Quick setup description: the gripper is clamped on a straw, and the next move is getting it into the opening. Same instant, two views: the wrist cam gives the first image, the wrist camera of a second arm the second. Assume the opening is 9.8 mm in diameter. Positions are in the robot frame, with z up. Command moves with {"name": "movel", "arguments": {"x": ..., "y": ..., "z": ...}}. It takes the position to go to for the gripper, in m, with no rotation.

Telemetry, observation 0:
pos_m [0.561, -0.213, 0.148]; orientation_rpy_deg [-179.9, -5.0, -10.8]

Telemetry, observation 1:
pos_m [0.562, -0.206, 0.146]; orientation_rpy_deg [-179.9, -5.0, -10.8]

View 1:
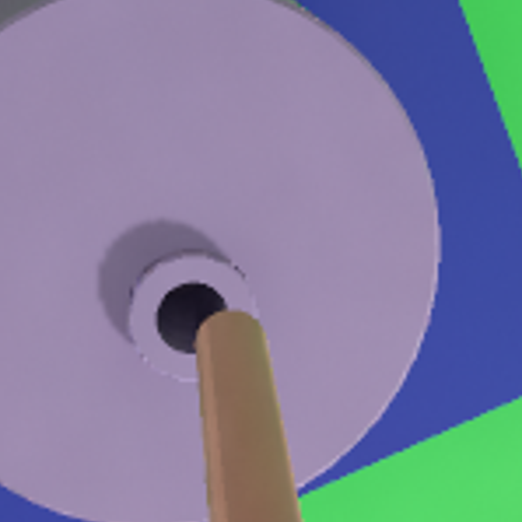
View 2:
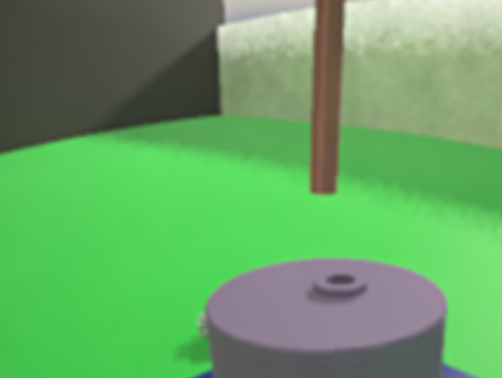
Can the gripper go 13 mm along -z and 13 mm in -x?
{"name": "movel", "arguments": {"x": 0.549, "y": -0.206, "z": 0.133}}

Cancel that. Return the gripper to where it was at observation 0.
{"name": "movel", "arguments": {"x": 0.561, "y": -0.213, "z": 0.148}}

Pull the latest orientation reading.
[-179.9, -5.0, -10.8]
